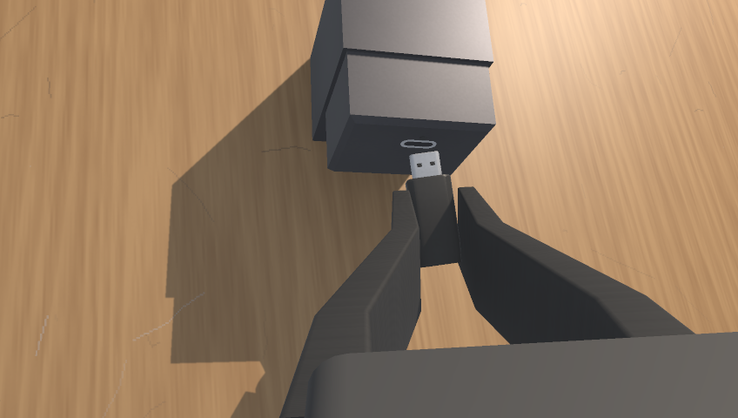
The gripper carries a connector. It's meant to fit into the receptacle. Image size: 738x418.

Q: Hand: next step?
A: Tilt the connector's tail end 3 degrees left and 17 degrees to the near side, pivoting on its leading end. Turn it 14 degrees clockwise, as seen from its tail end. Move the connector 0.1 cm left and 0.4 cm to the far side. Then guide it straight in.
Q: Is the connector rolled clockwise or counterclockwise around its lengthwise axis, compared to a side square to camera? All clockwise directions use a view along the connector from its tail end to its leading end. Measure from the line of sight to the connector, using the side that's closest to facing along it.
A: clockwise
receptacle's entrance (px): [418, 144]
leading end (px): [423, 153]
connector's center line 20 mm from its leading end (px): [434, 224]
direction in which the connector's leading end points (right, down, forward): [-0.14, -0.99, 0.06]
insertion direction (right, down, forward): [-0.05, -0.94, 0.34]
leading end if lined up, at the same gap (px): [419, 159]
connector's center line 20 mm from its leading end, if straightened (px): [430, 221]
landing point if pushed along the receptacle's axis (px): [422, 137]
